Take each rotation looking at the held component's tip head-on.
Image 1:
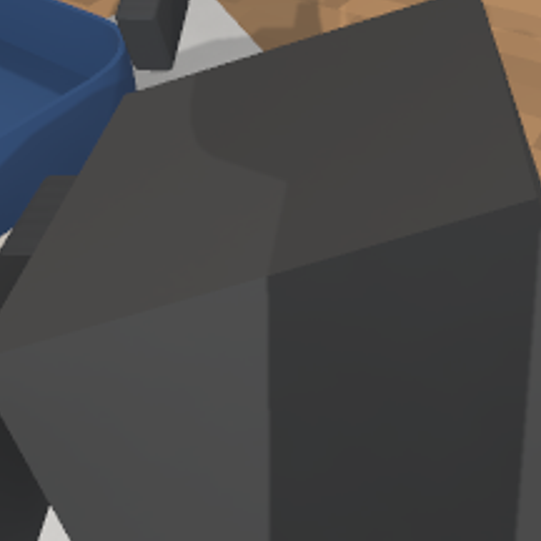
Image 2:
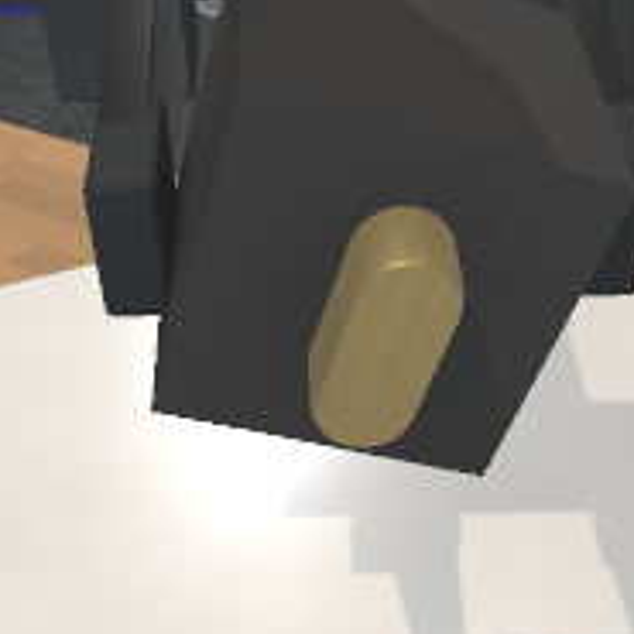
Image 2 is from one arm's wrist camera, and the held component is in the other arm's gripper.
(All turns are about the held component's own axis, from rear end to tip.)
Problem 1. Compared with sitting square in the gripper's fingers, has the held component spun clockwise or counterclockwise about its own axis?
clockwise

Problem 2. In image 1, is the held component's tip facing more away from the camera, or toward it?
away
